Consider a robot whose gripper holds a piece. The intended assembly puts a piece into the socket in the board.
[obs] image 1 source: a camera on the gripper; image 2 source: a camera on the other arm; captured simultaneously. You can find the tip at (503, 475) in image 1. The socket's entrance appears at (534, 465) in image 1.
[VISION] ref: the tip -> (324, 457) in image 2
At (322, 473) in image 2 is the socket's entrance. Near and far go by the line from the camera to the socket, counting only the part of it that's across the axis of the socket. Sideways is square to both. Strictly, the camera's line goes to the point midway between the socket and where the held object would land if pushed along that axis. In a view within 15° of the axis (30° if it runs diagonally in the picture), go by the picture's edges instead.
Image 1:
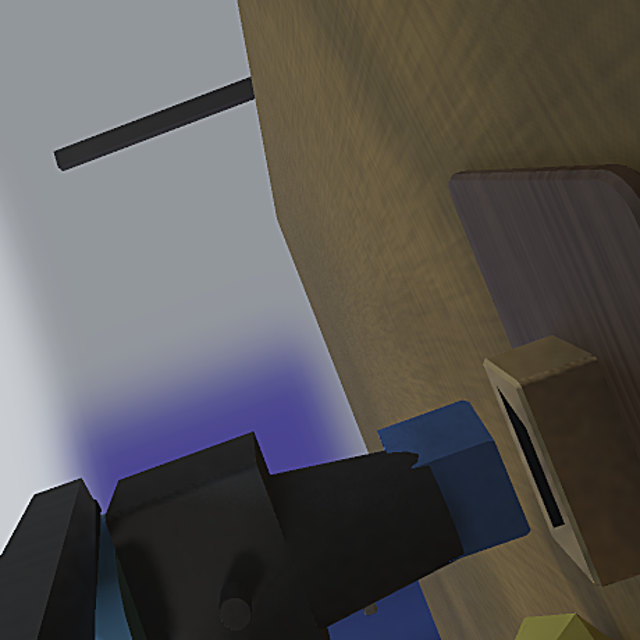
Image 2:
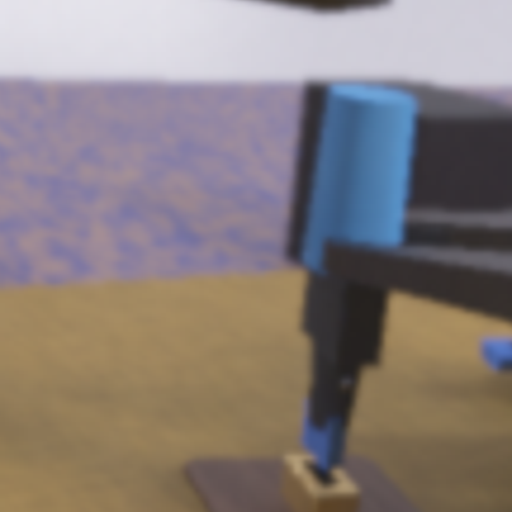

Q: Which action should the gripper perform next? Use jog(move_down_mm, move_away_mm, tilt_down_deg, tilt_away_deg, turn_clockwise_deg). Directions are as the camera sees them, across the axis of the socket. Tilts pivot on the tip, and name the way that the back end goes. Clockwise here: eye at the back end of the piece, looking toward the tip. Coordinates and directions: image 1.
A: jog(0.0, 0.0, -1, 0, 0)
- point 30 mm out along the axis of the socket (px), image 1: (231, 567)
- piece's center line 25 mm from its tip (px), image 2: (341, 324)
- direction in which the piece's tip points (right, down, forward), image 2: [-0.12, 0.96, 0.26]
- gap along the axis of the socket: 3.0 mm
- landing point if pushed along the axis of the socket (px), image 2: (322, 473)
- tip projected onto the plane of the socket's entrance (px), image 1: (534, 465)
